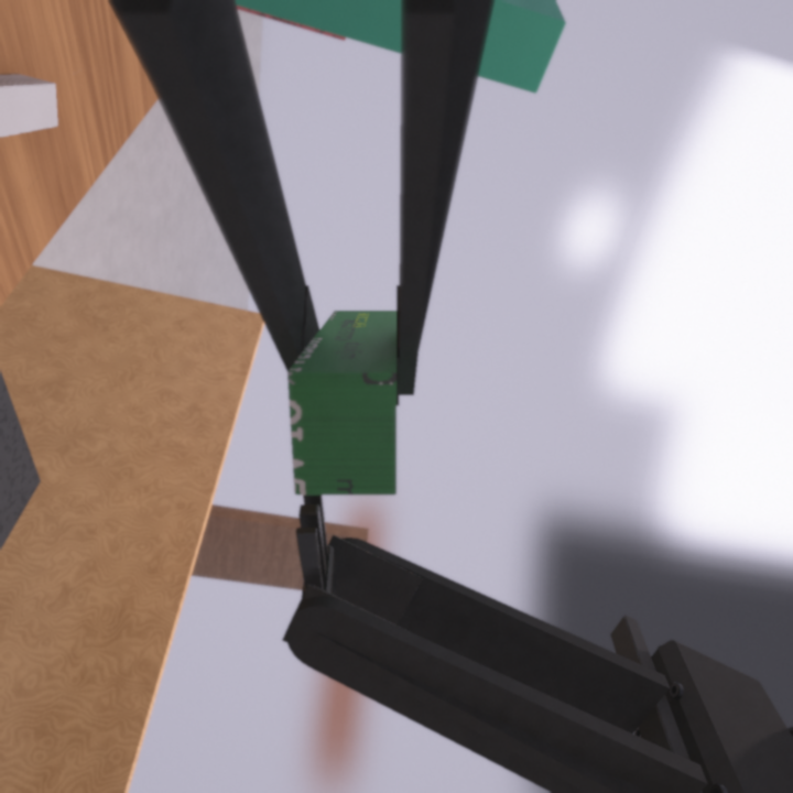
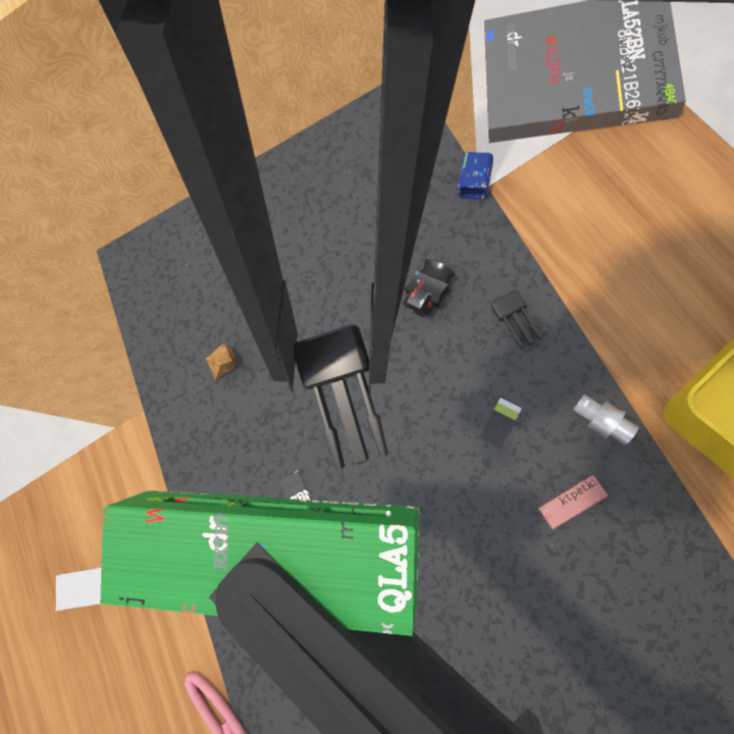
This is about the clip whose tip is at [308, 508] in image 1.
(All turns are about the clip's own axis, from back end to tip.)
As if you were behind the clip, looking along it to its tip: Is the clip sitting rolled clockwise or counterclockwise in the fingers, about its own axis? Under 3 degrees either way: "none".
clockwise

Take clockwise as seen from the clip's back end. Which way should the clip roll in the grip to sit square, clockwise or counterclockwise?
counterclockwise

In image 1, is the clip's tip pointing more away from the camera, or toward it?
toward
